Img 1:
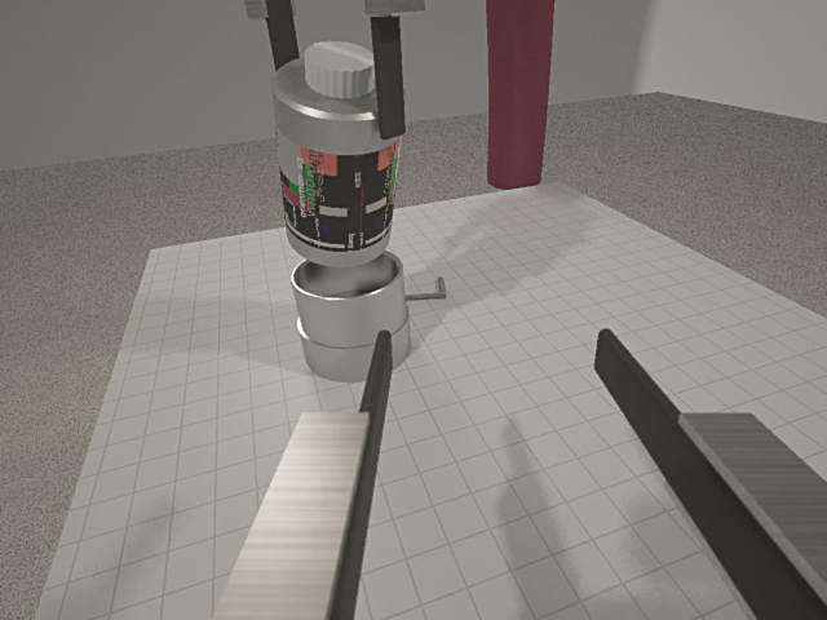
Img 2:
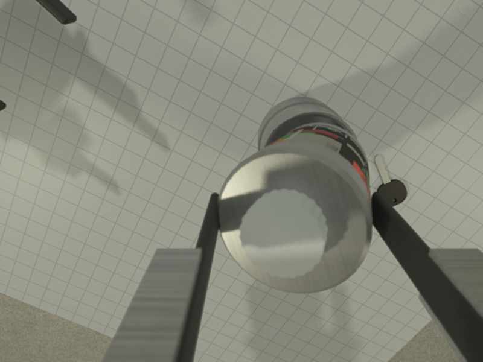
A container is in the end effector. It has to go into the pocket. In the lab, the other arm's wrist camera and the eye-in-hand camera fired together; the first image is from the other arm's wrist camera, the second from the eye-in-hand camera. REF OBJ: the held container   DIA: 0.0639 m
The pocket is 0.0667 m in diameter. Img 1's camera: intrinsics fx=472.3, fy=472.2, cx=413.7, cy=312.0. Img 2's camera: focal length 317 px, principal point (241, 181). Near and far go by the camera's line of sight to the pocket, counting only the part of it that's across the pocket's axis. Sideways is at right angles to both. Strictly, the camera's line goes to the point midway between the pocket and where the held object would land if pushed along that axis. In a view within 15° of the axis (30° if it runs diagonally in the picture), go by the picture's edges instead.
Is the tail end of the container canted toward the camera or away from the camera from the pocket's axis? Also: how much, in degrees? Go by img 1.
18 degrees toward
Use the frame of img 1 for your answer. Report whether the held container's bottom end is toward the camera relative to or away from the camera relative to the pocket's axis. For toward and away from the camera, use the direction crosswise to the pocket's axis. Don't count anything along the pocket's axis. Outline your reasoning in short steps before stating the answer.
Img 1: leading end at (339, 233), pocket at (347, 269)
Img 2: leading end at (317, 170), pocket at (310, 161)
Let g be the gap along the axis, d the offset away from img 1's camera, and s the offset to the right in img 1
s ≈ -1.9 mm
In img 1 it looks 23.0 mm out along the axis: 0.89 g + 0.46 d = 23.0
In img 2 it looks 7.7 mm out along the axis: 0.36 g + 0.86 d + 0.37 s = 7.7
Solving: g = 26.5 mm, d = -1.3 mm
Final answer: toward
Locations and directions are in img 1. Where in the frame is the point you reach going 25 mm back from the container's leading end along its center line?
(339, 200)
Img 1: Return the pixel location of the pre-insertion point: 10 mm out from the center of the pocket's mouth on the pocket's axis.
(345, 256)
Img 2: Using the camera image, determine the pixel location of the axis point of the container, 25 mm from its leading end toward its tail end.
(312, 180)
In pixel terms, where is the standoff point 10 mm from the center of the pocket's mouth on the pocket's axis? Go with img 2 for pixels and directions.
(312, 165)
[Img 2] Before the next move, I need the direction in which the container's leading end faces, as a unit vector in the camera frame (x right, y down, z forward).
[0.35, -0.27, 0.90]
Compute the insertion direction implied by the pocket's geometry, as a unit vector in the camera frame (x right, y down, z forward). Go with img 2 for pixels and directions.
[0.03, -0.38, 0.92]
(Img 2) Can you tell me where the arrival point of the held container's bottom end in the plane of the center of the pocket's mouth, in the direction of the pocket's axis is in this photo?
(310, 158)
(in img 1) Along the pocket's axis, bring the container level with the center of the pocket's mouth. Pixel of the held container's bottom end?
(344, 271)
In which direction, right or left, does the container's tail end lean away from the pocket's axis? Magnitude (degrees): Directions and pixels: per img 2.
13 degrees left
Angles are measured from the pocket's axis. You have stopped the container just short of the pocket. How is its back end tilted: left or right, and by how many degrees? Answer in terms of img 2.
Left, 13°
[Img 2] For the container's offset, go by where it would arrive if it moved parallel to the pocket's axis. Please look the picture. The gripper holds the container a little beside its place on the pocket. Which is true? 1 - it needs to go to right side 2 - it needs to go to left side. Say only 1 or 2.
2
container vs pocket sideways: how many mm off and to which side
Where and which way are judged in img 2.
1.2 mm, right
